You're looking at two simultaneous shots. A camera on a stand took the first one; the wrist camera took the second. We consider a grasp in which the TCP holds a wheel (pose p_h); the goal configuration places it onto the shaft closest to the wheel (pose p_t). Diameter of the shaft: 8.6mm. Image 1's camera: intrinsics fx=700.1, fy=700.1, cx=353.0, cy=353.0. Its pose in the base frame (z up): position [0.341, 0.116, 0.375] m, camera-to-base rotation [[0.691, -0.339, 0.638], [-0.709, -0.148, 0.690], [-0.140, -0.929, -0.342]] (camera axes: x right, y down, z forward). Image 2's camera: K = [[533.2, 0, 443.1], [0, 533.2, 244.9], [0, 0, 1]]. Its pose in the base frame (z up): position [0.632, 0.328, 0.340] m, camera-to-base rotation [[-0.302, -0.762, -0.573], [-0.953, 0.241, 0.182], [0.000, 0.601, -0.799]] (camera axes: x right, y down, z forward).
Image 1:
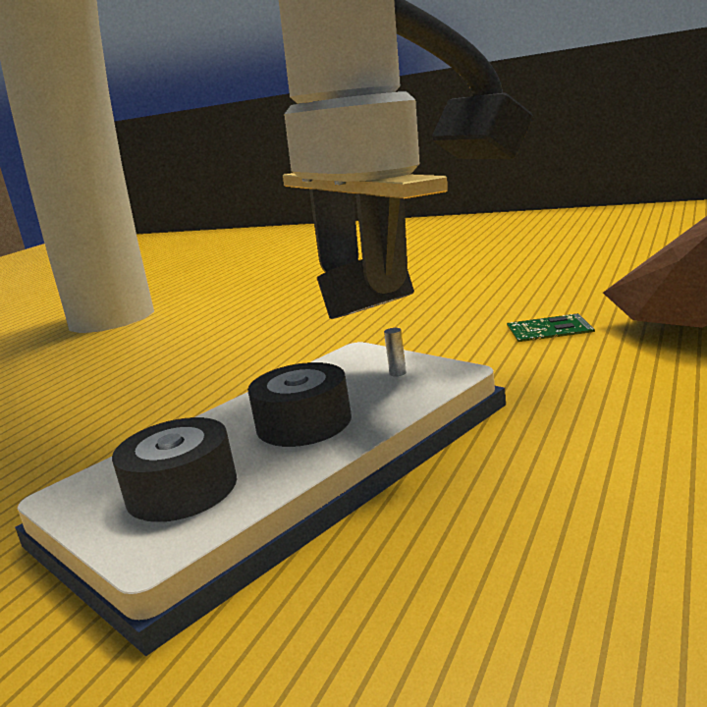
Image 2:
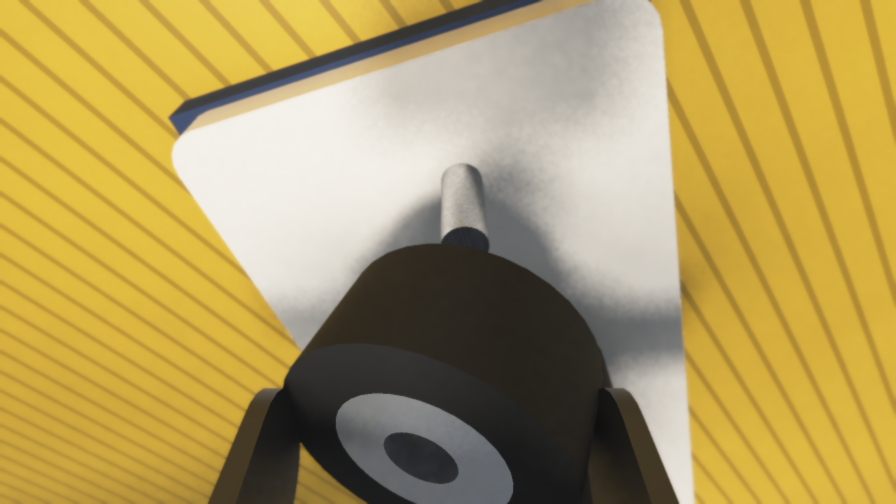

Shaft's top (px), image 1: [392, 330]
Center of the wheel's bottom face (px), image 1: [372, 306]
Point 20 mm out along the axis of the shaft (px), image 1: [387, 291]
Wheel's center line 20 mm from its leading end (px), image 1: [359, 266]
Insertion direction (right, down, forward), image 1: [0.14, 0.93, 0.34]
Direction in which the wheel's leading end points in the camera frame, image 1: [0.30, 0.95, 0.03]
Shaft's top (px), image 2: [464, 246]
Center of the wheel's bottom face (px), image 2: [468, 347]
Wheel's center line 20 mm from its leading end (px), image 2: [423, 452]
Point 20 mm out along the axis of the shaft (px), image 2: [469, 329]
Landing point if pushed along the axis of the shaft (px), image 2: [465, 287]
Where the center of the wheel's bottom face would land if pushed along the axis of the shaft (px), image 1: [376, 335]
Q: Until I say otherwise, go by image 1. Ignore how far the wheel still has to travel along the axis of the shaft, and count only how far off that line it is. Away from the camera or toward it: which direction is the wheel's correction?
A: Away from the camera.
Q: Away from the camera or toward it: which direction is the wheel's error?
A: Toward the camera.
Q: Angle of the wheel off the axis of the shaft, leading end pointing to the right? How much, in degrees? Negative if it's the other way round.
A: +10
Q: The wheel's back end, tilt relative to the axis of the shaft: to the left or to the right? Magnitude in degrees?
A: Left, 10 degrees
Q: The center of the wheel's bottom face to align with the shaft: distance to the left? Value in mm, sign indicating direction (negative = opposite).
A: -8
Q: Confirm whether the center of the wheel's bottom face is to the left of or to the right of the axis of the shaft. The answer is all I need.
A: Left
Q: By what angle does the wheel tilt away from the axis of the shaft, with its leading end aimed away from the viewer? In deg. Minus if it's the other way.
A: -18
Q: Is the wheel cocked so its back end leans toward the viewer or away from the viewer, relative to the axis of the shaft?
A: Away
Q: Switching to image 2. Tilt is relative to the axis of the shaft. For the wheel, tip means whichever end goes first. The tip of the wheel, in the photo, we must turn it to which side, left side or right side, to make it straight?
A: left
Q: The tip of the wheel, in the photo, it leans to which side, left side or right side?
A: right
